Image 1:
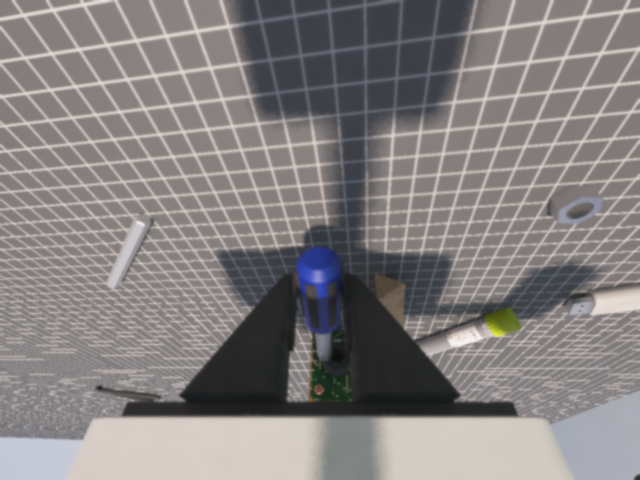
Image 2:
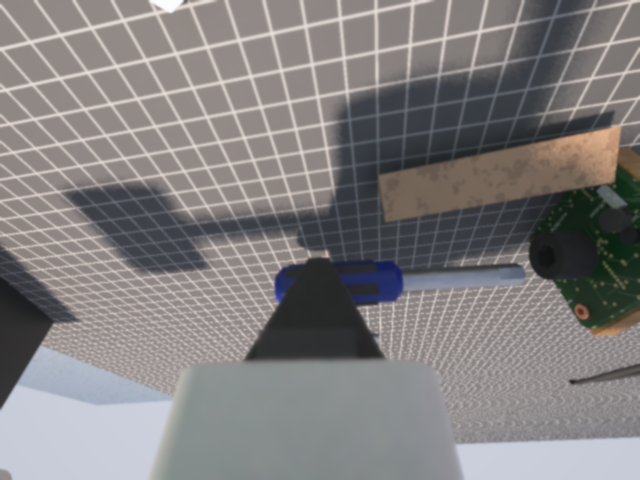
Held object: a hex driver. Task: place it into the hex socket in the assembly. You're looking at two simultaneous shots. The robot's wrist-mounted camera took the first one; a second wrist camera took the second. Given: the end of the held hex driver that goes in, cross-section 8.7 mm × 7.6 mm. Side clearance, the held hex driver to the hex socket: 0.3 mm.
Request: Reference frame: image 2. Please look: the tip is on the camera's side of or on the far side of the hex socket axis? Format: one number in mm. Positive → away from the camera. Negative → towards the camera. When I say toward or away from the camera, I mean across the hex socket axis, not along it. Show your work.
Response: Image 2: tip at (519, 273), hex socket at (544, 256)
Image 1: tip at (324, 354), hex socket at (337, 355)
Let g be the gap along the axis, d the offset away from image 2's camera, and s the offset downward in image 2
s ≈ 6.4 mm
In image 2 it looks 8.3 mm out along the axis: 0.8 g + 0.6 d - 0.02 s = 8.3
In image 1 it looks -7.6 mm across the axis (right is positive): -0.9 d - 0.44 s = -7.6
Solving: g = 6.5 mm, d = 5.3 mm
Final answer: 5.3
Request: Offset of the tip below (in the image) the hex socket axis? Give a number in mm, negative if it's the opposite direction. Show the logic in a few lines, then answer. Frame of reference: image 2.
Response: Tip at (519, 273), hex socket at (544, 256)
Gap along the axis ≈ 6.5 mm
Pushed straight in, it lands at (536, 273)
Its miss has a component of 16.7 px down in the image
Scale that way ≈ 2.62 px/mm
Offset = 16.7 / 2.62 = 6.4 mm
Final answer: 6.4
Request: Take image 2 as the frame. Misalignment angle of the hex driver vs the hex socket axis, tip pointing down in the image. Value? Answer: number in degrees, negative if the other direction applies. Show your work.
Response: Tip at (519, 273)
50 mm back along its center line: (392, 280)
If it were straight, that would be at (392, 278)
The difference has a component of 2.5 px down in the image
At about 2.53 px/mm, that's 2.5 / 2.53 = 1.0 mm
Its back end leans asin(1.0 / 50) = 1° that way, so its tip points up in the image
Final answer: -1
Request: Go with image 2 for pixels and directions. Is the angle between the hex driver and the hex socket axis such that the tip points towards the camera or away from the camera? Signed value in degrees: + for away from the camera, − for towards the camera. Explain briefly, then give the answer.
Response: If it were straight, the hex driver would be seen about 56° from end-on
It's seen about 58° from end-on
Its back end leans 58 - 56 = 2° away from the camera, so its tip points towards the camera
Final answer: -2
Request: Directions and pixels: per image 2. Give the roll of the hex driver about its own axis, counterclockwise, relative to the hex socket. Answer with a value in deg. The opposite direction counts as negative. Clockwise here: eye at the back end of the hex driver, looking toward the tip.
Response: 2
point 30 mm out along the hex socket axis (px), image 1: (339, 336)
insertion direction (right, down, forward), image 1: [0.00, 0.66, 0.75]
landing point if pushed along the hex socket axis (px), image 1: (324, 358)
